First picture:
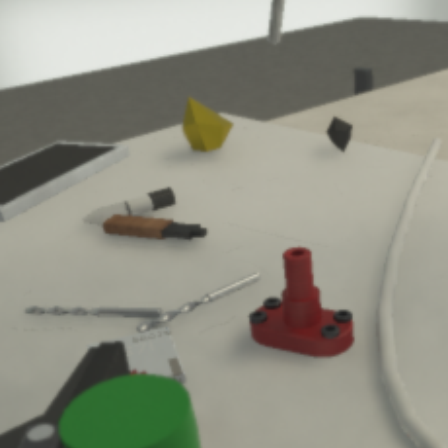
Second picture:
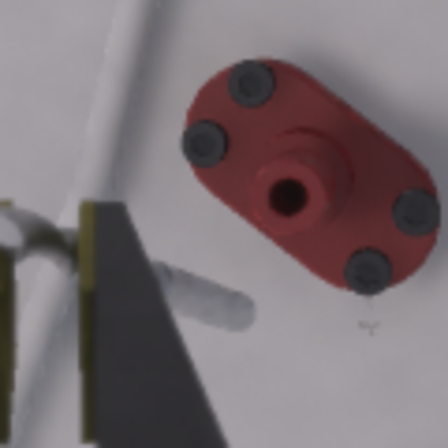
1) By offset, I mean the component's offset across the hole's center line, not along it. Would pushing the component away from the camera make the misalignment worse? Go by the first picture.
Yes
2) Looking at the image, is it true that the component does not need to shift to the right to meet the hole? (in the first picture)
No
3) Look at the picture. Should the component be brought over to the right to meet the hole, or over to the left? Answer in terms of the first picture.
right
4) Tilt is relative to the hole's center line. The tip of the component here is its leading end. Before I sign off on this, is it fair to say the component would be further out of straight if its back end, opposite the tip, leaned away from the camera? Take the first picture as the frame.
No
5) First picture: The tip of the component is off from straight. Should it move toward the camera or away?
toward
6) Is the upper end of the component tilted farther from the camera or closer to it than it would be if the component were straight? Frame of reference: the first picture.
closer
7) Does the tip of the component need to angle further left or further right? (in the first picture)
Further right
